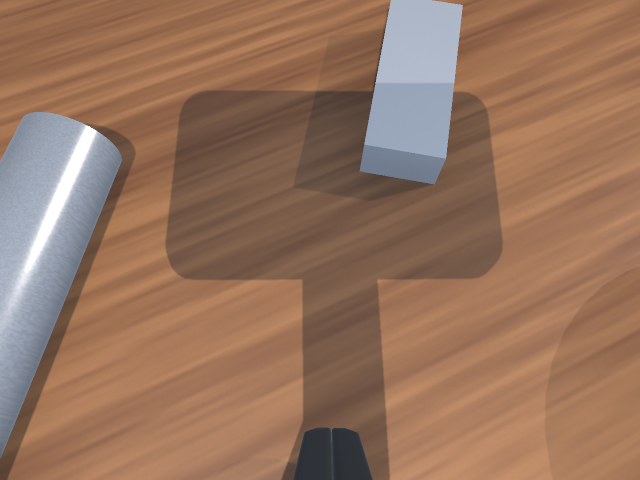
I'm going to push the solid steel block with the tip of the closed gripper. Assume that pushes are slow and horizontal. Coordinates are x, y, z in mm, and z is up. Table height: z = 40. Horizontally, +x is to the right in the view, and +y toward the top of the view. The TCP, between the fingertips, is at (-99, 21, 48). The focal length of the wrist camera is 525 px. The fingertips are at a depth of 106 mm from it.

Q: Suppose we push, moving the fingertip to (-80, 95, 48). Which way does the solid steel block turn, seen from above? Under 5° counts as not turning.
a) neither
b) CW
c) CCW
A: a

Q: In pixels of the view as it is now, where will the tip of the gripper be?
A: (401, 136)

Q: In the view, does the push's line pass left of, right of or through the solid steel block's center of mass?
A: Through it
